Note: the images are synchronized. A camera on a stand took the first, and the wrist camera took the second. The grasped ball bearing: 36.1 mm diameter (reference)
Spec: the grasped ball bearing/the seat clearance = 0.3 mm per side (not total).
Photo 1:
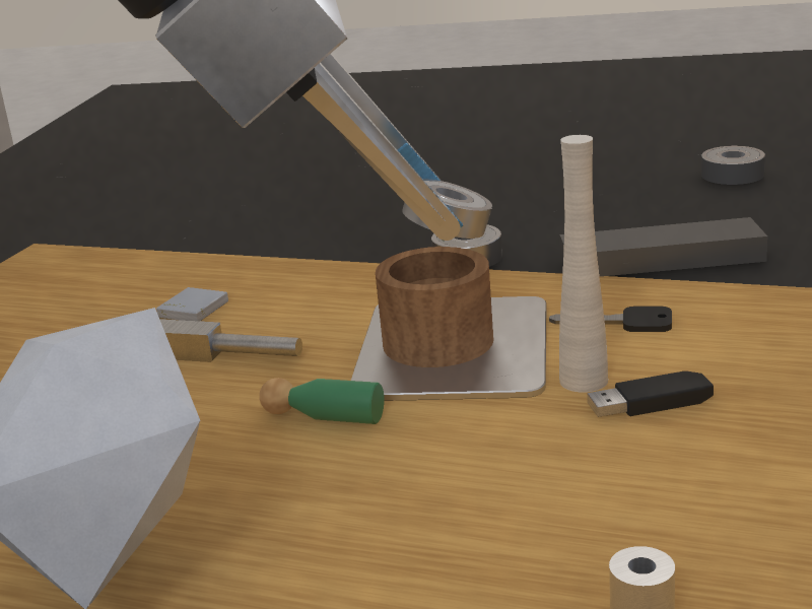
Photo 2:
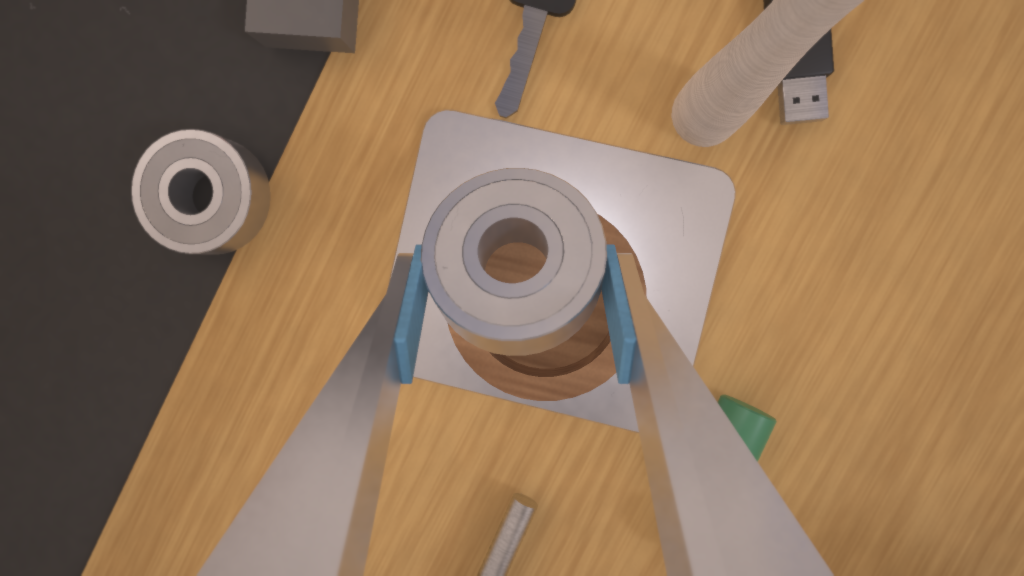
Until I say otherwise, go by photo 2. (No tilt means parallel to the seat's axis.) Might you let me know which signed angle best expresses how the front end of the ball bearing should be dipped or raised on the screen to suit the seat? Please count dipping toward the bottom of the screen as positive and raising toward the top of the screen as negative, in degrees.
-21°
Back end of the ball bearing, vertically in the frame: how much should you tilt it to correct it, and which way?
21°, down
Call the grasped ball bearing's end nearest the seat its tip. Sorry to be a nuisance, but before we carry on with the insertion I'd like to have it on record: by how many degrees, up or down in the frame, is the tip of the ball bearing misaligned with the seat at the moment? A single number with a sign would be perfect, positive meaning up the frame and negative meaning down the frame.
-21°
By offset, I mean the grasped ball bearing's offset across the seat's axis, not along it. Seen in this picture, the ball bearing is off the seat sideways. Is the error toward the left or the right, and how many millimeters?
Toward the left, 5.5 mm
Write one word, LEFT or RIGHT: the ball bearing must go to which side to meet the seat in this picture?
RIGHT
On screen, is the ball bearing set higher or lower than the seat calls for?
higher
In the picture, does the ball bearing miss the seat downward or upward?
It misses upward in the picture.
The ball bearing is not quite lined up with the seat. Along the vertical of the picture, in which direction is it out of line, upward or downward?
Upward
